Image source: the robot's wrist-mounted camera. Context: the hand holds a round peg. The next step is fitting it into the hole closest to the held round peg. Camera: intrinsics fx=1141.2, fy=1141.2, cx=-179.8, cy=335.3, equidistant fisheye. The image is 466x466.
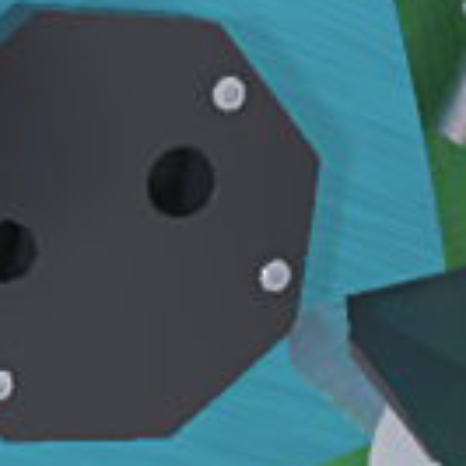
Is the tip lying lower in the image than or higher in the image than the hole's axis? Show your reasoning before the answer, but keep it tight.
Tip at (325, 341), hole at (183, 184)
Gap along the axis ≈ 46.7 mm
Pushed straight in, it lands at (180, 222)
Its miss has a component of 38.8 px toward the bottom of the picture
Scale that way ≈ 6.82 px/mm
Offset = 38.8 / 6.82 = 5.7 mm
So: Lower
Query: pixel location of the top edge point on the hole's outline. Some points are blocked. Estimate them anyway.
(186, 149)
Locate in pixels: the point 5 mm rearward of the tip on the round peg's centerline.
(346, 357)
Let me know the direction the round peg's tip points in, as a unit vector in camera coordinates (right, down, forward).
[-0.05, -0.32, 0.95]
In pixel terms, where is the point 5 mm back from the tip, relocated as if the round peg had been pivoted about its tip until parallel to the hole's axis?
(346, 359)
